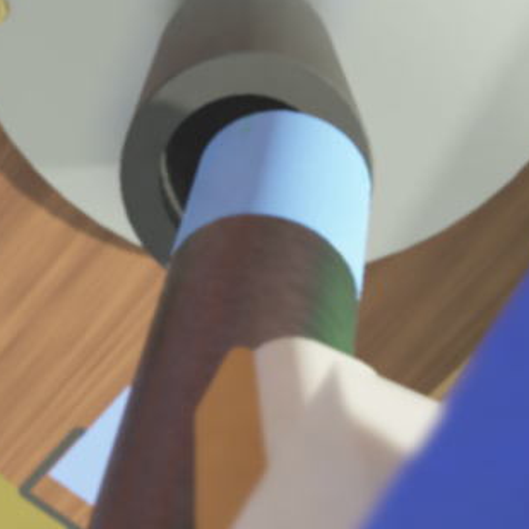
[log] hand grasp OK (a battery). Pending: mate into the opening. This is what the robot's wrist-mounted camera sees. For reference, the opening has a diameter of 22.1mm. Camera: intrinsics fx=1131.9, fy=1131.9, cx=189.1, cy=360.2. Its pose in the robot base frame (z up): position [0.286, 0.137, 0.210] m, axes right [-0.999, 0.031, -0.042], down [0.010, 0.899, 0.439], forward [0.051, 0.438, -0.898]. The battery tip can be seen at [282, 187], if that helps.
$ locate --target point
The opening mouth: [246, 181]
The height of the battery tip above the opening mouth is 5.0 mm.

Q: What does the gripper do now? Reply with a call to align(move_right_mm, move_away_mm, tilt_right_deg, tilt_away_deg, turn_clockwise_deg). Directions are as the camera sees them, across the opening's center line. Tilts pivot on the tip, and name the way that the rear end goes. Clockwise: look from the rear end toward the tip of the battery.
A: align(-4.5, 0.4, 9, -15, 0)
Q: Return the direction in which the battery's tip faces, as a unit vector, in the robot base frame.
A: [-0.14, -0.26, -0.96]
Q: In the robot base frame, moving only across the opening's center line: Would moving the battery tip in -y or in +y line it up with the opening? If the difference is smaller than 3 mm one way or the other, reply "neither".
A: neither
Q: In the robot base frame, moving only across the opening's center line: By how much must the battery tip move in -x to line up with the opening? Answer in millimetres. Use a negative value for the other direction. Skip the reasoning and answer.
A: -4.5
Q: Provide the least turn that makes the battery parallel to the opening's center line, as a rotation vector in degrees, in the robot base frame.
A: [15, -8, 0]
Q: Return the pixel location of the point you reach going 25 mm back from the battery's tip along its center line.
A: [256, 314]
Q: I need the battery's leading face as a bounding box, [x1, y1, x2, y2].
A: [198, 110, 369, 257]
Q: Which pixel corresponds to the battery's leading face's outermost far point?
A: [289, 257]
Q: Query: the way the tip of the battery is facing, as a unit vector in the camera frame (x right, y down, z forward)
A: [0.17, -0.65, 0.74]
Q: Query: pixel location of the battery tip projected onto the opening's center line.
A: [246, 193]
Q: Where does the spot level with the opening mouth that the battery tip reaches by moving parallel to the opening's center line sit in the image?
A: [281, 175]
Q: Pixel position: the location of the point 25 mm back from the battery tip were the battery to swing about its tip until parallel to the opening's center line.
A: [290, 260]
